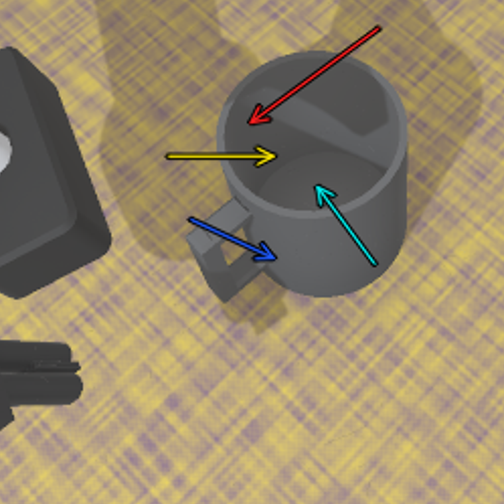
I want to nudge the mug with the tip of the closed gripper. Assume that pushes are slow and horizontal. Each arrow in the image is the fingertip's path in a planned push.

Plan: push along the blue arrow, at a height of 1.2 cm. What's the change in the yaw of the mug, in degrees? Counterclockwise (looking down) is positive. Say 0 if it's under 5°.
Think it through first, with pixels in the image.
The push goes from [190, 219] to [273, 258].
In the image, it goes mostly right.
The center of mass is at [311, 194]. Projected to the push's height, it's at [316, 218].
The push's line passes below the center of mass.
Pushing right, below the center of mass, turns it counterclockwise.
Answer: 21
